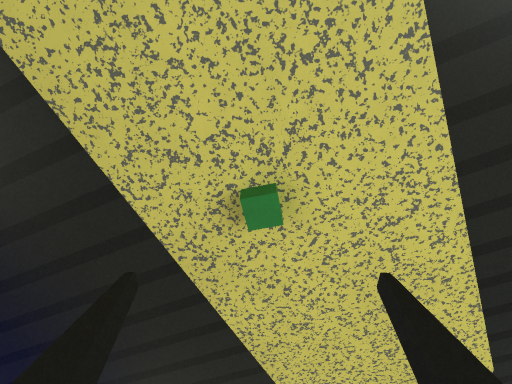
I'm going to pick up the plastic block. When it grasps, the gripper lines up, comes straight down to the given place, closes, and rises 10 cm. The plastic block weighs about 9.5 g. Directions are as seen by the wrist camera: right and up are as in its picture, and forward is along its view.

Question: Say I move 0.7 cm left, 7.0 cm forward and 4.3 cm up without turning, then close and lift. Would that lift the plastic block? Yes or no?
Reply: No
